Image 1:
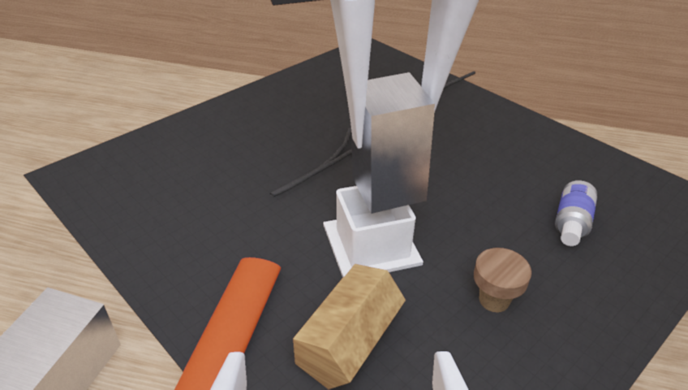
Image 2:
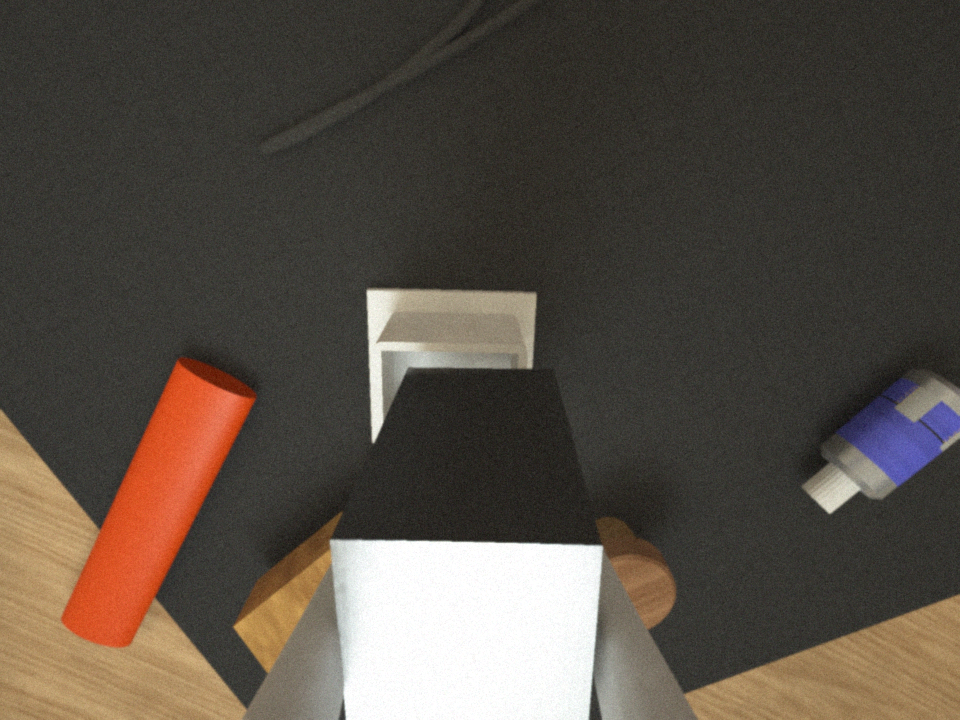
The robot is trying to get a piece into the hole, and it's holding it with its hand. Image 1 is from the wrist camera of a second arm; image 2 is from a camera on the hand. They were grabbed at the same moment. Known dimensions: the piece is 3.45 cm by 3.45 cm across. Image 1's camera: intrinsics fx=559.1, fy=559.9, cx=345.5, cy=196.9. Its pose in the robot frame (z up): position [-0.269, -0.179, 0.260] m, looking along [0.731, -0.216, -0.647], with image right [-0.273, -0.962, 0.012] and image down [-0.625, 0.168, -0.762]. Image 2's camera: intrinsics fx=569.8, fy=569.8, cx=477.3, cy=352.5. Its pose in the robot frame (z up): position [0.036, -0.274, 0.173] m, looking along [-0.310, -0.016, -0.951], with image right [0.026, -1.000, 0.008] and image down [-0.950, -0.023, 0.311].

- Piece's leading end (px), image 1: [388, 189]
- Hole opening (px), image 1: [374, 204]
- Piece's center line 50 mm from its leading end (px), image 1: [390, 118]
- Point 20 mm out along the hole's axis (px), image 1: [376, 178]
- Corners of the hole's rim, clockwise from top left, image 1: [339, 191], [392, 182], [411, 217], [355, 228]
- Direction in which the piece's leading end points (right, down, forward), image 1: [0.03, 0.75, 0.66]
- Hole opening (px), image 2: [449, 415]
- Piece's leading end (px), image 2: [480, 434]
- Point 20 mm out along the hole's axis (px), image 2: [445, 451]
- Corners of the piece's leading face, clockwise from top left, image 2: [408, 367], [553, 369], [548, 496], [413, 494]
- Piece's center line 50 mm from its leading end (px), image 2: [471, 571]
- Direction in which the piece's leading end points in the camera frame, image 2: [0.03, -0.31, 0.95]
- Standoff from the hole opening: 10 mm
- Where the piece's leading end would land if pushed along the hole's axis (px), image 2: [479, 416]
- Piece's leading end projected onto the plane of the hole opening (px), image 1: [387, 202]

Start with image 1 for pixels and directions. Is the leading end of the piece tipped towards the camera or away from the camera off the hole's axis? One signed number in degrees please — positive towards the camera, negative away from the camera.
-1

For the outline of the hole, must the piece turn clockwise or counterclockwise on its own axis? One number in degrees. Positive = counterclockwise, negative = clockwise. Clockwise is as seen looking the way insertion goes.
-1

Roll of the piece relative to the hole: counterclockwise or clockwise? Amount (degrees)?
Counterclockwise, 1°

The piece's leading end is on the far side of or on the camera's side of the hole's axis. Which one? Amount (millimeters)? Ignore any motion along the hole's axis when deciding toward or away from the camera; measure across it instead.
Far side, 3 mm

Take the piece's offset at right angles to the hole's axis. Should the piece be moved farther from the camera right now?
No

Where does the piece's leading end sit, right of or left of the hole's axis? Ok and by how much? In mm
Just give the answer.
Right, 8 mm

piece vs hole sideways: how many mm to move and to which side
8 mm, left

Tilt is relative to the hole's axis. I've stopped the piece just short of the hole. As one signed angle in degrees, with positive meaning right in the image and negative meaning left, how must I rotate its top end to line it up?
2°

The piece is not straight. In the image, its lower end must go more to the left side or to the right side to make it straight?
left
